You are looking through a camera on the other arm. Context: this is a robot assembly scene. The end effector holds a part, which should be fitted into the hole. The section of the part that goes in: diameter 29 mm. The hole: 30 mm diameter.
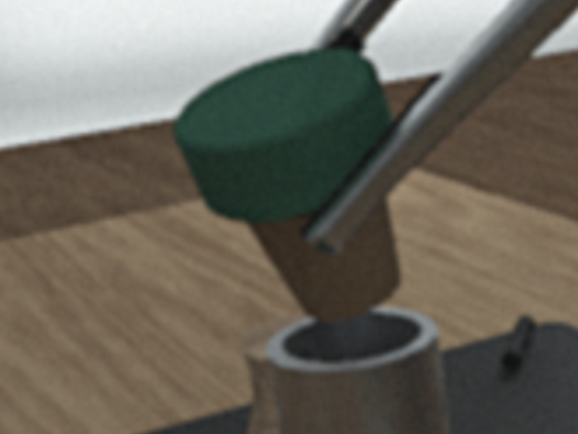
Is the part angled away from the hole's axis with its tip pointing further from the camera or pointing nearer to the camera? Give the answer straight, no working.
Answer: further
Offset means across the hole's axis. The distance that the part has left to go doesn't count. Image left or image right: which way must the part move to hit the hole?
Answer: Image left
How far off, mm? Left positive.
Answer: -1.1 mm
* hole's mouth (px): (352, 336)
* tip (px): (351, 290)
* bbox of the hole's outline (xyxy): [281, 312, 422, 363]
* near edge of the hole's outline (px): (355, 361)
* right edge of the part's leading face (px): (401, 274)
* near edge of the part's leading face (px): (357, 316)
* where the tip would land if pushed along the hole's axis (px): (357, 331)
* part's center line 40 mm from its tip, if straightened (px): (324, 102)
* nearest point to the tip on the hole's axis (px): (346, 294)
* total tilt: 17.1°
